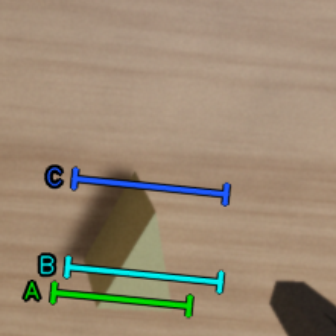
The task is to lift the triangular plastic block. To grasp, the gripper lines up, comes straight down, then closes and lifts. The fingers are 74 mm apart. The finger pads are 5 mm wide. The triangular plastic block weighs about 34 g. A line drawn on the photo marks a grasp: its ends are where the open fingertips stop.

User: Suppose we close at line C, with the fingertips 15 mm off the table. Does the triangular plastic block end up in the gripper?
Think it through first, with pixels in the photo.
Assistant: Open fingertips: (74, 178) and (226, 194)
Way in: clear.
The fingers overlap it by 18 mm from their tips.
Width at the pads: 1 mm
Once gripped, the pads press on it about 15° from head-on.
Weight: about 34 g
Center of mass: (131, 255), 40 mm horizontally from the middle of where it's gripped
The pads can hold that.
Answer: Yes
